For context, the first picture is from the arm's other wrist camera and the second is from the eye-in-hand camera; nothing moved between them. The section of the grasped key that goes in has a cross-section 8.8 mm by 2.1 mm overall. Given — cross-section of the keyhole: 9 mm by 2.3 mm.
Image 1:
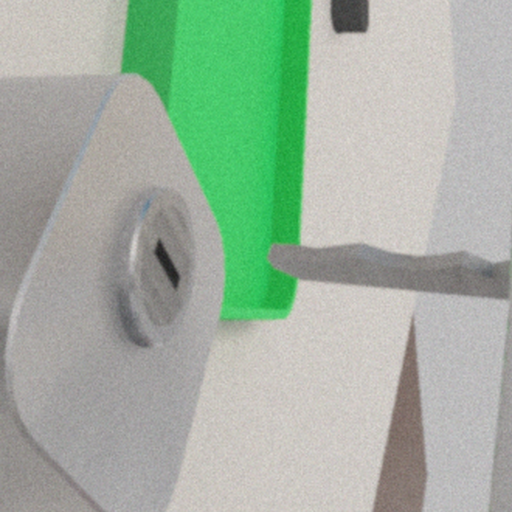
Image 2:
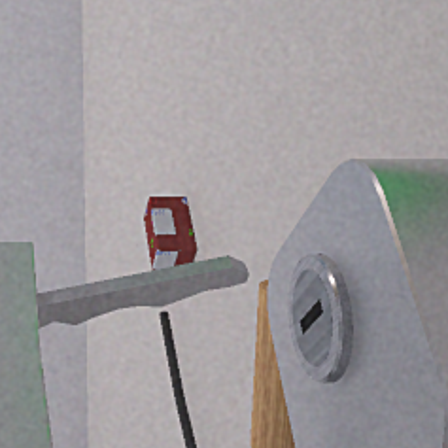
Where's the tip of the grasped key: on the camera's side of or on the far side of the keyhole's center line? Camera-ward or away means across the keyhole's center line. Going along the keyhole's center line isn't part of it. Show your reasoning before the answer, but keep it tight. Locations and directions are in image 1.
Image 1: leading end at [272, 255], keyhole at [167, 265]
Image 2: leading end at [245, 272], keyhole at [311, 317]
Let g be the gap along the axis, d the offset away from image 1's camera, and s the offset downward in image 1
s ≈ -0.9 mm
In image 1 it looks 12.9 mm out along the axis: 0.93 g + 0.37 d = 12.9
In image 2 it looks -6.6 mm across the axis (down is positive): -0.83 d + 0.56 s = -6.6
Solving: g = 10.9 mm, d = 7.3 mm
Final answer: Far side

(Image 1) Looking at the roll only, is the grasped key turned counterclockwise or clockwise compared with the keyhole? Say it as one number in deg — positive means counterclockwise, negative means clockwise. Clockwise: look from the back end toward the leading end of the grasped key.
5

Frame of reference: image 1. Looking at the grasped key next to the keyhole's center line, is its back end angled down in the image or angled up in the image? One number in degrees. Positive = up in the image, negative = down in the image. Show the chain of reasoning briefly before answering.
Leading end at [272, 255]
30 mm back along its center line: [492, 275]
If it were straight, that would be at [498, 250]
The difference has a component of 25.0 px down in the image
At about 7.83 px/mm, that's 25.0 / 7.83 = 3.2 mm
Its back end leans asin(3.2 / 30) = 6° that way, so its leading end points up in the image
Final answer: -6

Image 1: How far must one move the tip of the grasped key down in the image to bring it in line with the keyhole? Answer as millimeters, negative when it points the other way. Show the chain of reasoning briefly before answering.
Leading end at [272, 255], keyhole at [167, 265]
Gap along the axis ≈ 10.9 mm
Pushed straight in, it lands at [190, 257]
Its miss has a component of 6.8 px up in the image
Scale that way ≈ 7.94 px/mm
Offset = 6.8 / 7.94 = 0.9 mm
Final answer: 0.9

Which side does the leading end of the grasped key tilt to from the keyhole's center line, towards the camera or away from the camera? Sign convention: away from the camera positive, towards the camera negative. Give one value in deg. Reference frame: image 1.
10

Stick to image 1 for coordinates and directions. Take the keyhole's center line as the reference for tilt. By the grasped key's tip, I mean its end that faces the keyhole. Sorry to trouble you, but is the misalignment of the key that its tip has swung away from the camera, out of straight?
Yes
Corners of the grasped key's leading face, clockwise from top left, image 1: [272, 243], [278, 253], [273, 267], [266, 257]
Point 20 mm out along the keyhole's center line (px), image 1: [328, 261]
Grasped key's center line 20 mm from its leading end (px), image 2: [117, 298]
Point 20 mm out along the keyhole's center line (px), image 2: [182, 315]
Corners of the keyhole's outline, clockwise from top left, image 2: [320, 298], [323, 312], [303, 334], [299, 321]
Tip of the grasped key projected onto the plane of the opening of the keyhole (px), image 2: [317, 273]

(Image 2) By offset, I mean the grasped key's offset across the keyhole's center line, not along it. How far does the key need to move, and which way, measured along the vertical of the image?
6.7 mm toward the bottom

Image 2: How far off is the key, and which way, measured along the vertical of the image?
6.7 mm toward the top
